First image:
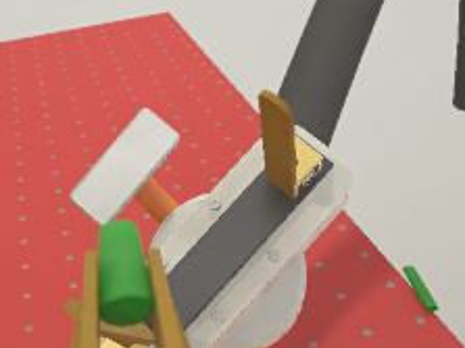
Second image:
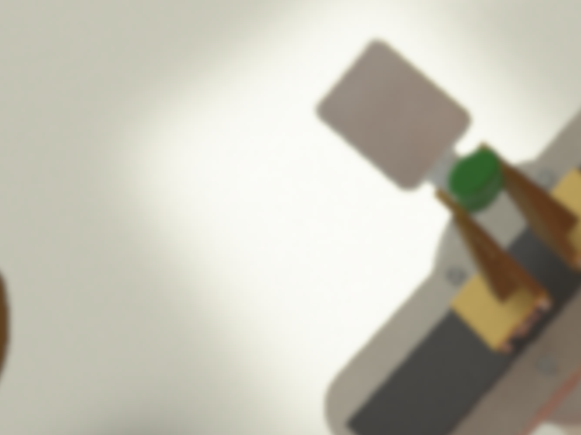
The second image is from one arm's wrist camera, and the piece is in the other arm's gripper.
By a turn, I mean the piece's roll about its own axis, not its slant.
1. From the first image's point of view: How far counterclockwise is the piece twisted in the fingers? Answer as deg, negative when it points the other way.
6.4

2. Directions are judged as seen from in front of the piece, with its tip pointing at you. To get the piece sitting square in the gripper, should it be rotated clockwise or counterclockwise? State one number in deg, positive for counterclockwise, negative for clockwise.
6.4
